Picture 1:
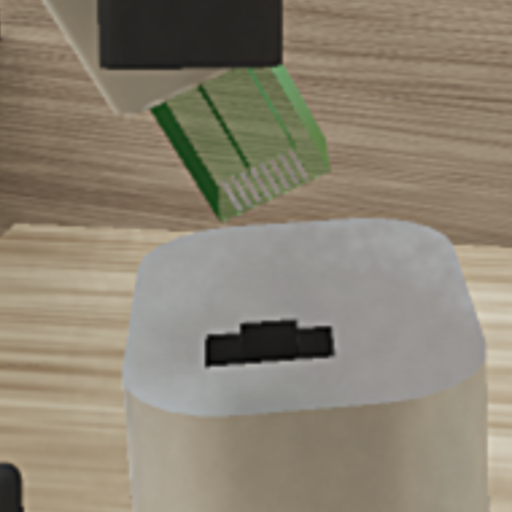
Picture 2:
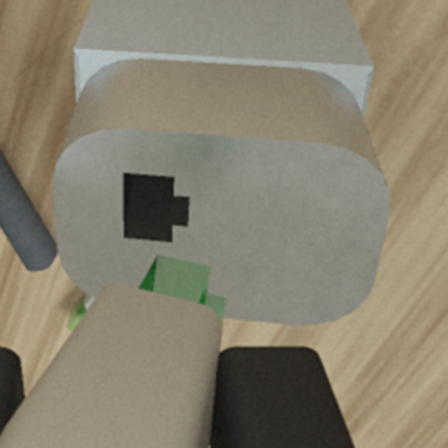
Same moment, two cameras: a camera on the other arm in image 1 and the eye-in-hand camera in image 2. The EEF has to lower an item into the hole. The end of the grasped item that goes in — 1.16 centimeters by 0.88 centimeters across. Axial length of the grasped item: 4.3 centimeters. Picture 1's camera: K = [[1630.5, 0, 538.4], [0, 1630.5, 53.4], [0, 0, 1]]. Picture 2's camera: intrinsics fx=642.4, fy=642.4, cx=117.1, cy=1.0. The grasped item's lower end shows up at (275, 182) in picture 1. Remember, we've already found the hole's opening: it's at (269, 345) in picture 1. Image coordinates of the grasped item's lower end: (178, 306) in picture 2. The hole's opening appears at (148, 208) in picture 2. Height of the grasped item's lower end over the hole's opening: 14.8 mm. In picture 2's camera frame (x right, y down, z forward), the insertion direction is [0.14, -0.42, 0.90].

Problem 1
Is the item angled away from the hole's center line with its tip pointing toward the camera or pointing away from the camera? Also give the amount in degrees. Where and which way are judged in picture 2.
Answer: 25 degrees away

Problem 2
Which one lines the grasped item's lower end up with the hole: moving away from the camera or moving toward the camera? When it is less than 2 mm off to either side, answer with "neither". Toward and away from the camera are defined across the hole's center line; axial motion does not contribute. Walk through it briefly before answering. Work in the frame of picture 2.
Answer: Picture 2: tip at (178, 306), hole at (148, 208)
Picture 1: tip at (275, 182), hole at (269, 345)
Let g be the gap along the axis, d the offset away from picture 2's camera, and s the offset to the right in picture 2
s ≈ 5.2 mm
In picture 2 it looks 10.7 mm out along the axis: 0.68 g + 0.73 d - 0.03 s = 10.7
In picture 1 it looks 1.3 mm across the axis (right is positive): 1.0 d + 0.05 s = 1.3
Solving: g = 14.8 mm, d = 1.0 mm
Answer: neither

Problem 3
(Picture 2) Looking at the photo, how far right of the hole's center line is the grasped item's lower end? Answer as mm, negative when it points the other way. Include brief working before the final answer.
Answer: Tip at (178, 306), hole at (148, 208)
Gap along the axis ≈ 14.8 mm
Pushed straight in, it lands at (184, 218)
Its miss has a component of 36.7 px right
Scale that way ≈ 7.05 px/mm
Offset = 36.7 / 7.05 = 5.2 mm
Answer: +5.2

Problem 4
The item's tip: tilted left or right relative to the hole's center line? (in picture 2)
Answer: right

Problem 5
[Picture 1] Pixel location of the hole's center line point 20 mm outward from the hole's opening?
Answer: (259, 148)

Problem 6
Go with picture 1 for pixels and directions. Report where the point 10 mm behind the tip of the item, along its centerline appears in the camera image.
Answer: (226, 100)

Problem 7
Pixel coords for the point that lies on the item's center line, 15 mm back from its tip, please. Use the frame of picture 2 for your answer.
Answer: (151, 373)

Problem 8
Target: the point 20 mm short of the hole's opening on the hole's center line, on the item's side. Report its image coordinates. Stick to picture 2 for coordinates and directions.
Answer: (132, 332)

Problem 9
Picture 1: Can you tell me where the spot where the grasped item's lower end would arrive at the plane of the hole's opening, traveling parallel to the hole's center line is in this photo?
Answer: (281, 322)

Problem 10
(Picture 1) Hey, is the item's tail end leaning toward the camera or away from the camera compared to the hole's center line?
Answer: toward

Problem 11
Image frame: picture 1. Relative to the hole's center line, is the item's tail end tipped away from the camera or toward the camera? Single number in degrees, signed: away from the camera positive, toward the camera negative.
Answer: -9
